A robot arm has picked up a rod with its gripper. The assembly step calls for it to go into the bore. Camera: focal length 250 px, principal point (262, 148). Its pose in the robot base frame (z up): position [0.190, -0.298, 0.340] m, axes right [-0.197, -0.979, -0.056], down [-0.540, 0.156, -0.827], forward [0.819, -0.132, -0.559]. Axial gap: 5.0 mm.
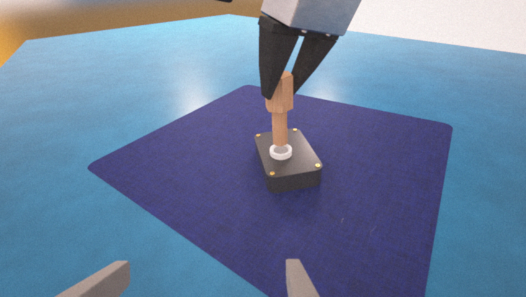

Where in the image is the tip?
(280, 142)
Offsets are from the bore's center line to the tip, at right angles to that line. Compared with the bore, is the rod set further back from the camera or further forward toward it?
Further back
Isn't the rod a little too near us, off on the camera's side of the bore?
No
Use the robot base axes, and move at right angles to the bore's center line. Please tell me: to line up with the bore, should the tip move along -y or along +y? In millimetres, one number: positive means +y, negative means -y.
1
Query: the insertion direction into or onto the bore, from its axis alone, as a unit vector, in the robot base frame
[0.00, 0.00, -1.00]
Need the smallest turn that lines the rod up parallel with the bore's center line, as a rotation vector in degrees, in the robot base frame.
[0, -1, 0]
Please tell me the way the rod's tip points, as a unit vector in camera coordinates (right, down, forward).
[0.07, 0.83, 0.55]
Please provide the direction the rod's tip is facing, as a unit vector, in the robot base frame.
[-0.01, -0.01, -1.00]
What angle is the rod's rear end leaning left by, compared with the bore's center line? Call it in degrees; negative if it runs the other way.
0.6
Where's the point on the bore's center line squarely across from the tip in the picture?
(280, 144)
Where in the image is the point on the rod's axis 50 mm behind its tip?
(278, 96)
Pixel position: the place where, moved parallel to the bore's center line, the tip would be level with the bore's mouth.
(280, 146)
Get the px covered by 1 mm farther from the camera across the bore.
0.5
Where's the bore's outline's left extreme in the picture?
(273, 148)
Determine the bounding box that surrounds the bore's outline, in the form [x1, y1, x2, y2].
[273, 144, 288, 153]
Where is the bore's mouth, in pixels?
(280, 148)
